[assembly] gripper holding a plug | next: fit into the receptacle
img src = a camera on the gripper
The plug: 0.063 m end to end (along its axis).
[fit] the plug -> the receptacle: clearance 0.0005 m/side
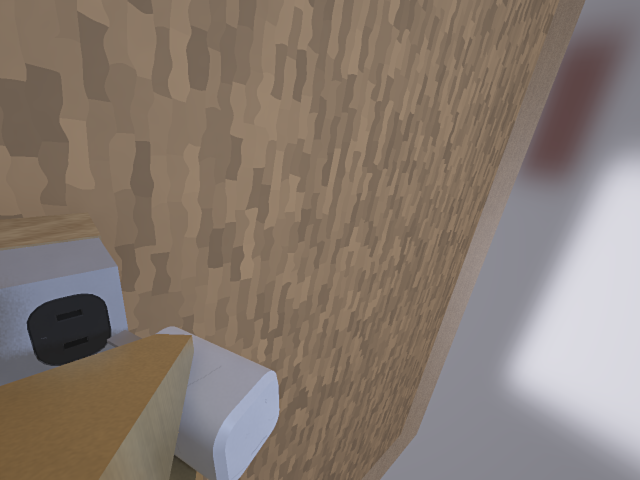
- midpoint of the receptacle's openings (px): (72, 329)
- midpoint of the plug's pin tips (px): (119, 350)
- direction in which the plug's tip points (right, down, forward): [-0.89, -0.18, 0.42]
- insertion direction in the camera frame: [-0.69, -0.27, 0.67]
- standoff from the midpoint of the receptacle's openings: 21.2 mm
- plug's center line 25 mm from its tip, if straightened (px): (137, 392)
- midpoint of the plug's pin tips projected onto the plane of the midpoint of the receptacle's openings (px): (108, 323)

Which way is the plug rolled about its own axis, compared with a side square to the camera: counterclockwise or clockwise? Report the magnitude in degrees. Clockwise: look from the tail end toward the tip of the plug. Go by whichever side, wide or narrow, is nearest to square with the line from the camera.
29.1 deg clockwise

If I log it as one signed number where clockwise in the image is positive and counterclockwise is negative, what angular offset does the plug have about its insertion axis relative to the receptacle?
-3.2°

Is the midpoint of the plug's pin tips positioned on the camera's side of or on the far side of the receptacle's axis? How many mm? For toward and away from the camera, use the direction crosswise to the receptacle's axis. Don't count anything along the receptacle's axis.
2.7 mm to the far side

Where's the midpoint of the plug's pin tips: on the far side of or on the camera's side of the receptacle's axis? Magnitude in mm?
2.7 mm to the far side

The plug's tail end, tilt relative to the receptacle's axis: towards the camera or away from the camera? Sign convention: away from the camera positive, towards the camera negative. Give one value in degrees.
0.1

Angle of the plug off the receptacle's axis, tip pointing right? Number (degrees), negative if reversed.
-18.9

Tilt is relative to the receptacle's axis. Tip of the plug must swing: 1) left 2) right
2
